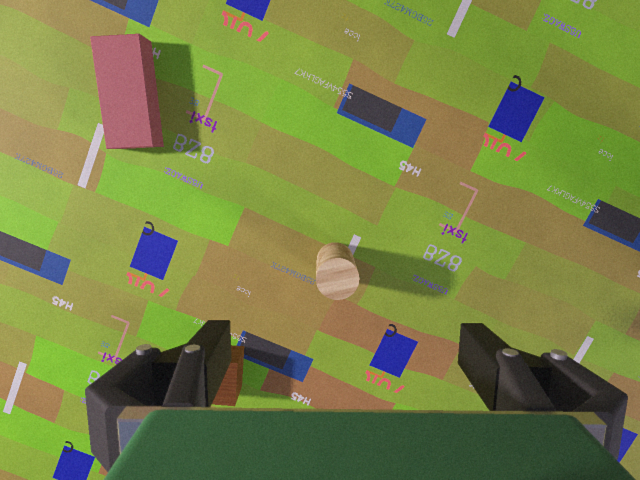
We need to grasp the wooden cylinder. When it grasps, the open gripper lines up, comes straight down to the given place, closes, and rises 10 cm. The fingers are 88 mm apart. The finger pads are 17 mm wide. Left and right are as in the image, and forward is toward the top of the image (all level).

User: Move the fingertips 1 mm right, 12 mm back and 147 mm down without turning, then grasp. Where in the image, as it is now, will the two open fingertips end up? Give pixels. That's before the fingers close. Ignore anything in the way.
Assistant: (274, 270) and (396, 272)

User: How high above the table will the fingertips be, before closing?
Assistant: 15 mm

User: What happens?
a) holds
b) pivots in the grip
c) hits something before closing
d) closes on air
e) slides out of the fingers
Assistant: a
